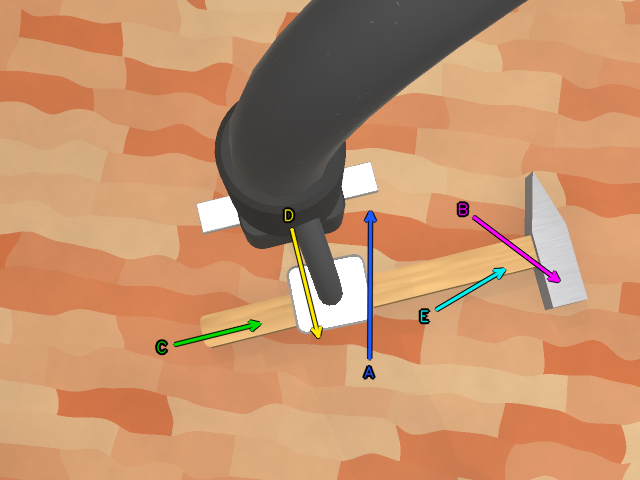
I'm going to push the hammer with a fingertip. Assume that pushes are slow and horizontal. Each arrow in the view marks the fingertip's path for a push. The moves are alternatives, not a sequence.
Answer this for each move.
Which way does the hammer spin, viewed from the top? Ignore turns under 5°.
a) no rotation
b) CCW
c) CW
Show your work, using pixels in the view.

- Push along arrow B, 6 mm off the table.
Center of mass: (525, 257)
Path: (474, 217) to (558, 280)
Looking along the push, its line passes 2 mm left of the center of mass.
That leaves almost no lever to turn it.
Answer: a

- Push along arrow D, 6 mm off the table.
Center of mass: (525, 257)
Path: (291, 229) to (318, 336)
Looking along the push, its line passes 148 mm right of the center of mass.
Pushing on the right turns it counterclockwise.
Answer: b
